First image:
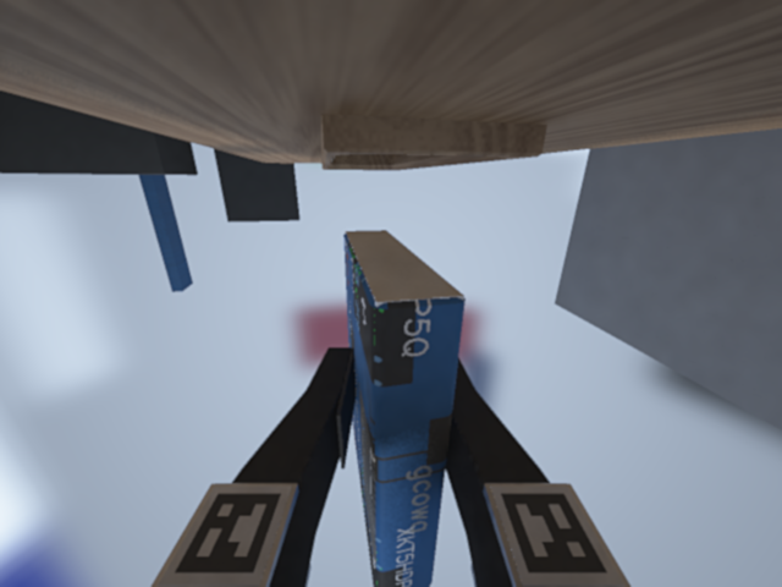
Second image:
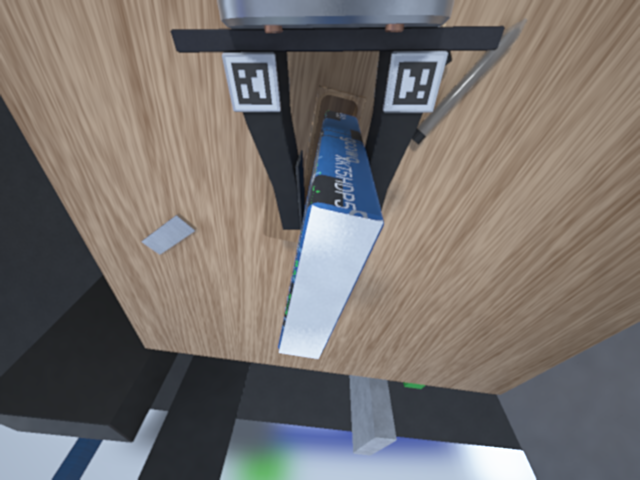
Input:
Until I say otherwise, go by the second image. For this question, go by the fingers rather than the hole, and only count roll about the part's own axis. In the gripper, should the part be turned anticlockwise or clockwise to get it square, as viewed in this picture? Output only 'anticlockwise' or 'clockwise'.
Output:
anticlockwise
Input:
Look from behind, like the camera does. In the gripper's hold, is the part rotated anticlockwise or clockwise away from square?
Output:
It's rotated clockwise by 12.5 degrees.
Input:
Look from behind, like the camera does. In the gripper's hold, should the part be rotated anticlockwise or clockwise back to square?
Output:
It should be rotated anticlockwise by 12.5 degrees.
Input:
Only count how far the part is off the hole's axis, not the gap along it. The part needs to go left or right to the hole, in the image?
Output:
Left
